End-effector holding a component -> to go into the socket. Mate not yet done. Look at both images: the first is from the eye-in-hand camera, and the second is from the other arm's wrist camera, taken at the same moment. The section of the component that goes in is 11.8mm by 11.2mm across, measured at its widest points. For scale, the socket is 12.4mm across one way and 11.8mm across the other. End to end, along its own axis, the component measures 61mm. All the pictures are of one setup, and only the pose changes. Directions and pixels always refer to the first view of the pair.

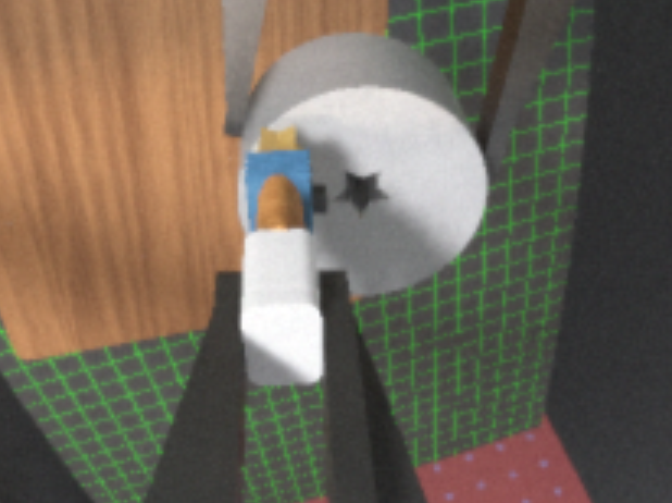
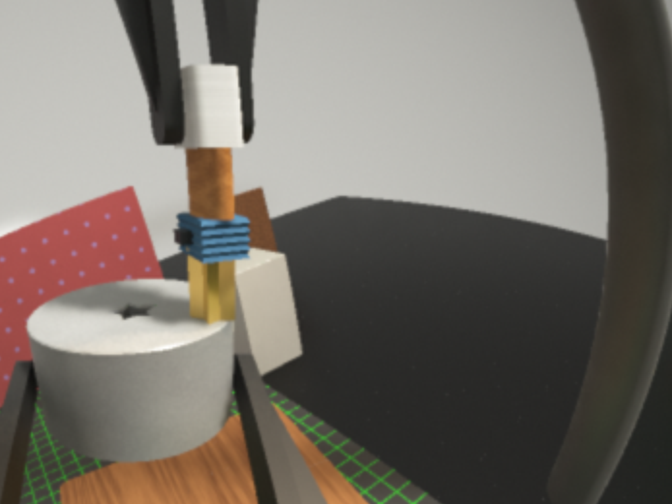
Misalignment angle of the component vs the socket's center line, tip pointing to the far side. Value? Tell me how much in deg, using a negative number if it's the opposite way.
0.0
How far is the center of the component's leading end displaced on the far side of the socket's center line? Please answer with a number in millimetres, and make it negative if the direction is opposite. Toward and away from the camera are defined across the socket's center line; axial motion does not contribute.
-14.6
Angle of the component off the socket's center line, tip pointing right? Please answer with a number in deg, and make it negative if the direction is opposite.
0.0
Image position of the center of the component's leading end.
(278, 145)
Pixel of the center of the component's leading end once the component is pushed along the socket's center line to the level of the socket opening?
(278, 144)

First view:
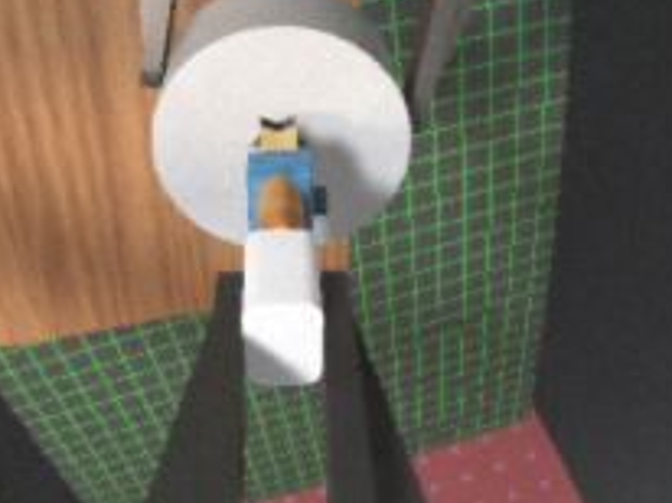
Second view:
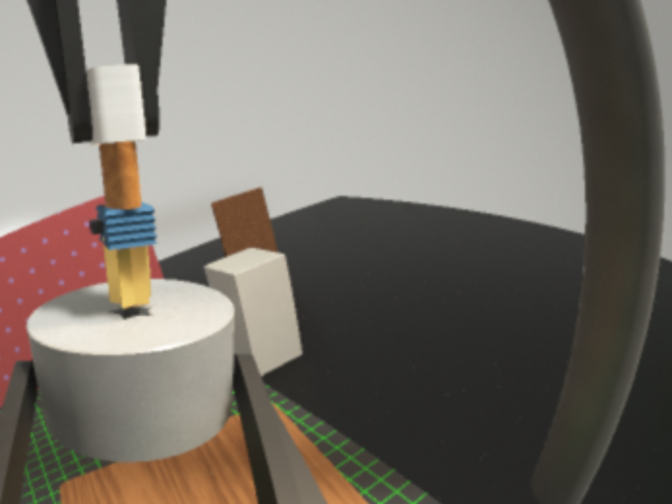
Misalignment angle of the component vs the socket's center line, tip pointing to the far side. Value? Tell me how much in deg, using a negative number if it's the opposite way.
0.0
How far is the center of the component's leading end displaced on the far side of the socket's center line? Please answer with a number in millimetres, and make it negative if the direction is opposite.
0.0
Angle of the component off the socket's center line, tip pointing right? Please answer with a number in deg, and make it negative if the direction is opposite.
0.0
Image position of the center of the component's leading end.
(278, 145)
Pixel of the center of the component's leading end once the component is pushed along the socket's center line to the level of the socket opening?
(278, 138)
